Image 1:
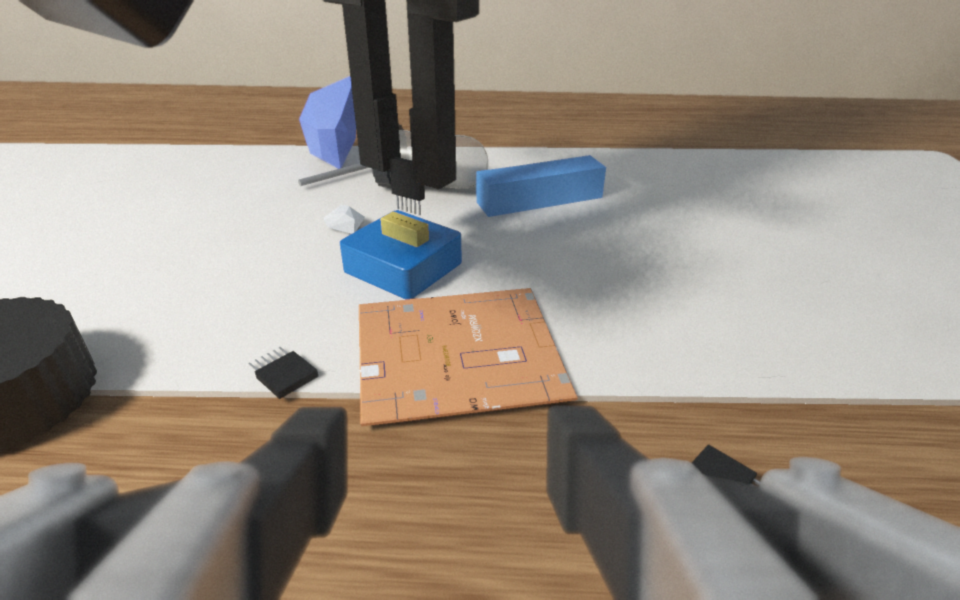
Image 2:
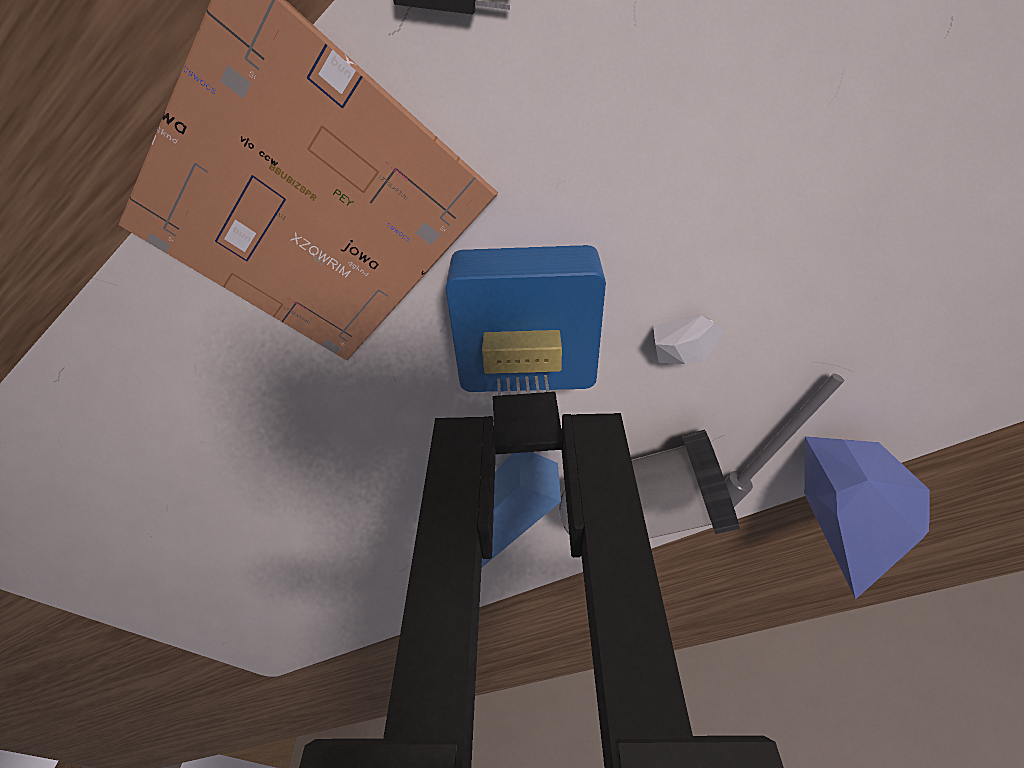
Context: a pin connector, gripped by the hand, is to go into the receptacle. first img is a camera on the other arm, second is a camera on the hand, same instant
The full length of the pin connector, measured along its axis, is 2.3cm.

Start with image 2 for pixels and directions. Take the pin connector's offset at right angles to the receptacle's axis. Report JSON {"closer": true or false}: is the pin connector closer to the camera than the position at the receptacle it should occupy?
{"closer": false}
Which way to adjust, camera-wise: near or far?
Near.
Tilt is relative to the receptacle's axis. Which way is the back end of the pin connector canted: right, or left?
It's canted right.
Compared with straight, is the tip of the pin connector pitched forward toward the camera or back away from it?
The tip is pitched forward toward the camera.
